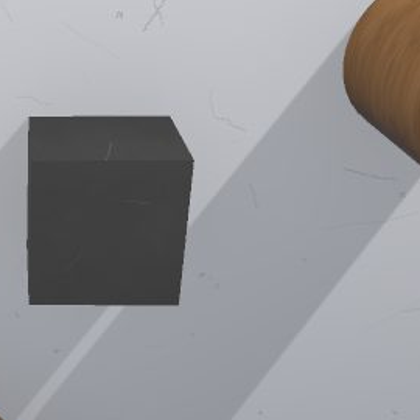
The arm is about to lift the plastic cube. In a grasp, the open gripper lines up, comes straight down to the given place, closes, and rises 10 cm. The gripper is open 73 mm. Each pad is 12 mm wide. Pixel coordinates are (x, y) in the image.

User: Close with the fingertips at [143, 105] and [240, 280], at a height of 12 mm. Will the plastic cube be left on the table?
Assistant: Yes
